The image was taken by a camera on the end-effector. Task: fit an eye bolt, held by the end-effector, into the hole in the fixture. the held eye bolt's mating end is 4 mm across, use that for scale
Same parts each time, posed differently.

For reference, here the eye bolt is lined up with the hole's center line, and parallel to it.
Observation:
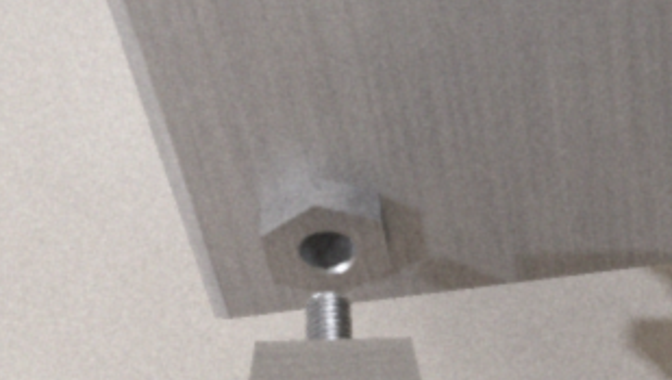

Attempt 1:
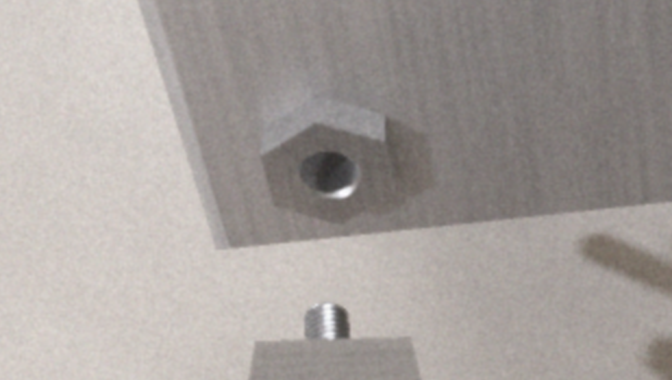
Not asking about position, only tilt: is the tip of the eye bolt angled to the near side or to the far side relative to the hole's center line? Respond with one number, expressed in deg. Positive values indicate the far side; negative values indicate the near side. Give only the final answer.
4.4
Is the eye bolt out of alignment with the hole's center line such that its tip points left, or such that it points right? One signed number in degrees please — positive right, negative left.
-2.8
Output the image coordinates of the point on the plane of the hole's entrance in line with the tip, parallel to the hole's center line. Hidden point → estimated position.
(327, 254)

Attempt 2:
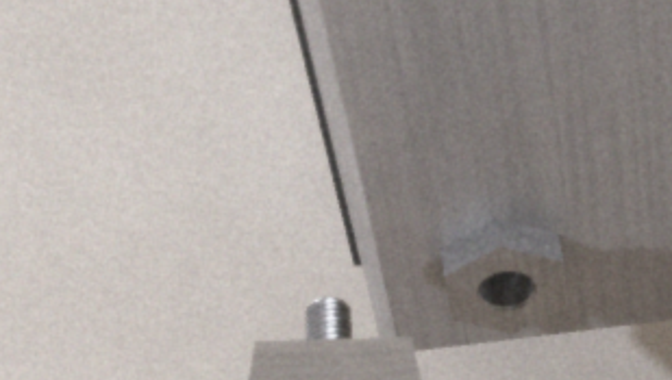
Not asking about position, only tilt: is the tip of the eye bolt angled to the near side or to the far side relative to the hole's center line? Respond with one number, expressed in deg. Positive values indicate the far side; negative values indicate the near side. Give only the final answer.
2.6
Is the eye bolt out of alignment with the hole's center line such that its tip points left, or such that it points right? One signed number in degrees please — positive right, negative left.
-0.2
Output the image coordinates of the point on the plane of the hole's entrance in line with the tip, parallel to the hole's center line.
(326, 252)

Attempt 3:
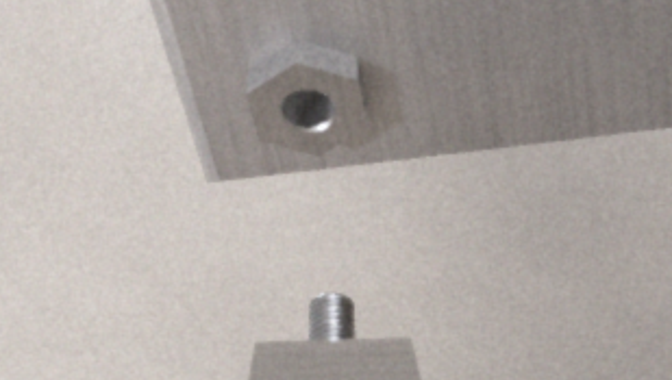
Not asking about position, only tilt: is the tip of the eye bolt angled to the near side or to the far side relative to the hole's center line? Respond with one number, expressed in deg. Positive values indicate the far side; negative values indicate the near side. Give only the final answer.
0.0
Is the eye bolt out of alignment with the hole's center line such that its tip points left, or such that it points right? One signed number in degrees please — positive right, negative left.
0.0
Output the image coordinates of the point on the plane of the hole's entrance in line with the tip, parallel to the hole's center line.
(331, 129)

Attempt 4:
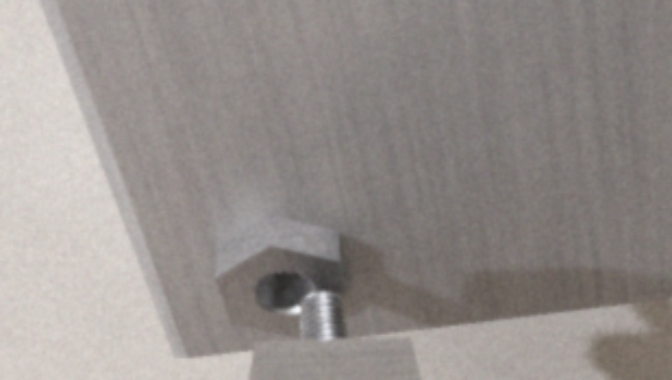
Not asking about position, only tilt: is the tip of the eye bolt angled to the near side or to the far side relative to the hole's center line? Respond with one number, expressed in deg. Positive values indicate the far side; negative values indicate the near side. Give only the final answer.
-0.5
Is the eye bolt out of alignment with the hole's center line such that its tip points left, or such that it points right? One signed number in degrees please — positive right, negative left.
-2.5
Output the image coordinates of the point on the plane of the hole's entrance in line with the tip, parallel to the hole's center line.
(321, 296)

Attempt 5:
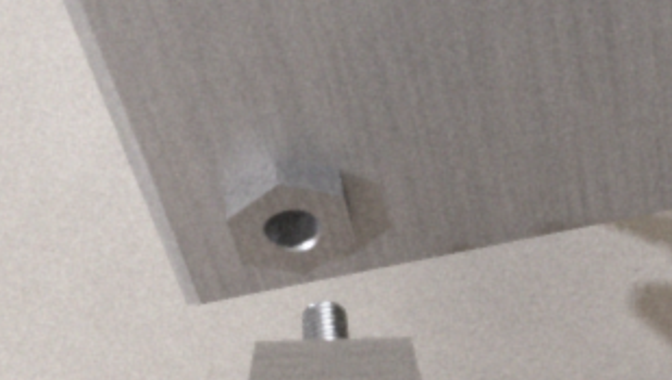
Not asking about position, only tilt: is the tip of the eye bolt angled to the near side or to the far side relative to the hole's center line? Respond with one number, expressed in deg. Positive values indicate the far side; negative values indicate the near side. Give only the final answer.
4.6
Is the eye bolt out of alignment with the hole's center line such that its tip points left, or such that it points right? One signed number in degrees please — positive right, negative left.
2.0
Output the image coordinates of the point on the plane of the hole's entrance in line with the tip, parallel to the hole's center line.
(314, 232)

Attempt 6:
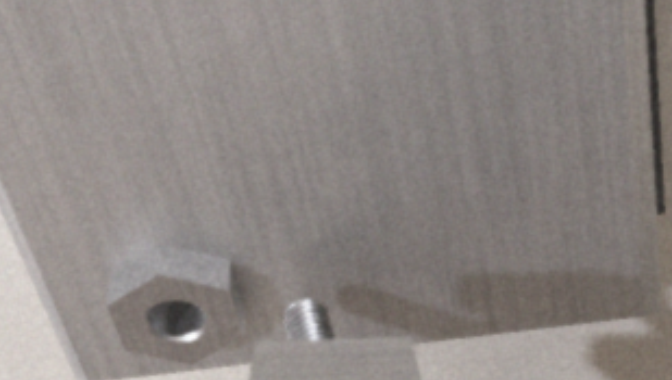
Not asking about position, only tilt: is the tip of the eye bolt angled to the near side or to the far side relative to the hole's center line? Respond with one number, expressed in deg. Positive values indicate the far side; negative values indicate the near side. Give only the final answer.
3.5
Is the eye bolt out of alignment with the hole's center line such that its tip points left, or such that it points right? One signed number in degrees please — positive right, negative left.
-9.3
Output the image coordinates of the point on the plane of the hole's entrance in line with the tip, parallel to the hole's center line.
(305, 309)

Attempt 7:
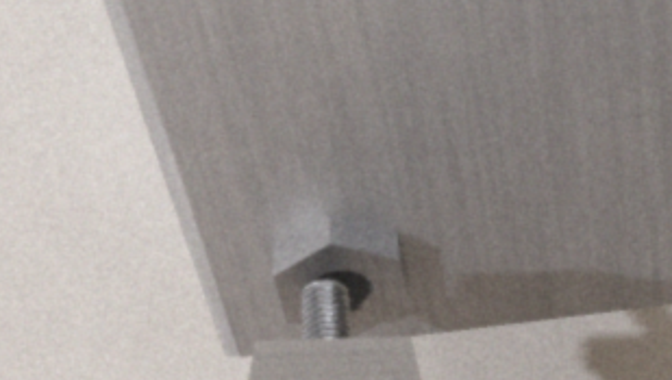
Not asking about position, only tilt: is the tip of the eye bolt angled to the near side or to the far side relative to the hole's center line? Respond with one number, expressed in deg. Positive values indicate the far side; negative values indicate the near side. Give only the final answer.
-7.0
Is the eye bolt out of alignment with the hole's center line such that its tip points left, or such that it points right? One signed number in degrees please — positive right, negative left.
-1.1
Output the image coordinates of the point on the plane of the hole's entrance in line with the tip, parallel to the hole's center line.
(324, 289)
